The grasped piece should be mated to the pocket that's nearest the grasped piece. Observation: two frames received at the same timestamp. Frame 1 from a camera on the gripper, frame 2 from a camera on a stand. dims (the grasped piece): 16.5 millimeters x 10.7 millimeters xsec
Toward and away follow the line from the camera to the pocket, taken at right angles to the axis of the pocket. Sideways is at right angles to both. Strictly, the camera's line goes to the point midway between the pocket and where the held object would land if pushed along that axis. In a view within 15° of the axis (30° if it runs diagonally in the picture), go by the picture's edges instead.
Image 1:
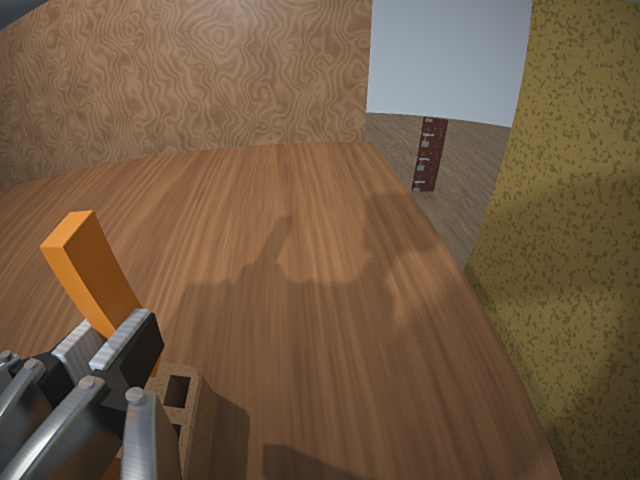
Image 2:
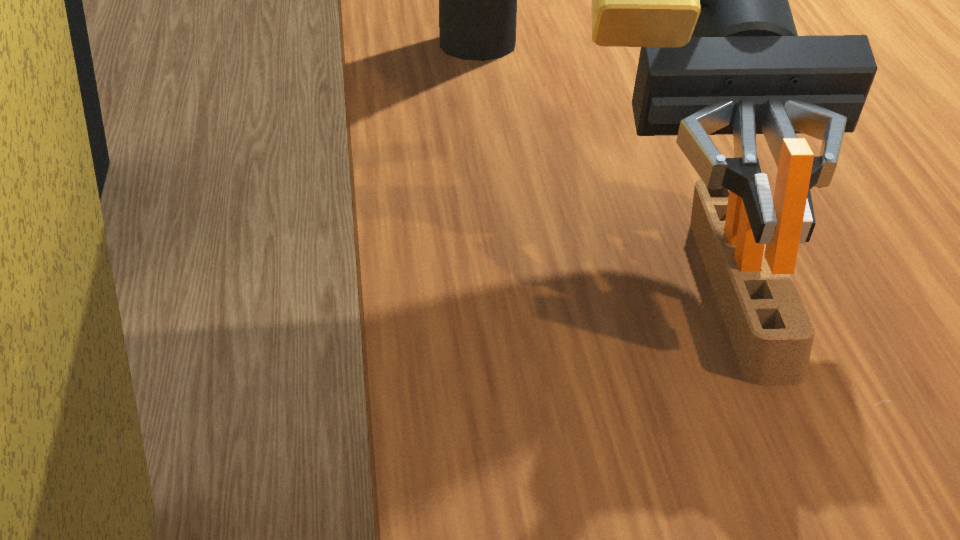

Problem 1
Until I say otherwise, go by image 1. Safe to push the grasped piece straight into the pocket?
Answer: Yes. It's lined up and straight, so guide it straight in.
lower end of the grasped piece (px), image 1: [149, 359]
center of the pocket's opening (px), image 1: [177, 391]
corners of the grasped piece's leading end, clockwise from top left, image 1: [144, 341], [165, 344], [155, 378], [133, 374]
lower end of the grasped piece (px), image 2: [778, 265]
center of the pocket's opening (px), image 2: [770, 318]
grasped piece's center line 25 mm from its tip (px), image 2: [786, 221]
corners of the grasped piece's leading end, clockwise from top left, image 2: [764, 256], [785, 255], [793, 274], [772, 274]
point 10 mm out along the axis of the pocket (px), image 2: [772, 302]
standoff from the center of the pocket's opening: 32.4 mm
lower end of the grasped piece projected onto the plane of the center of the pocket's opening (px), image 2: [770, 318]
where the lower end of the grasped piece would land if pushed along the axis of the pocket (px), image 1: [177, 391]
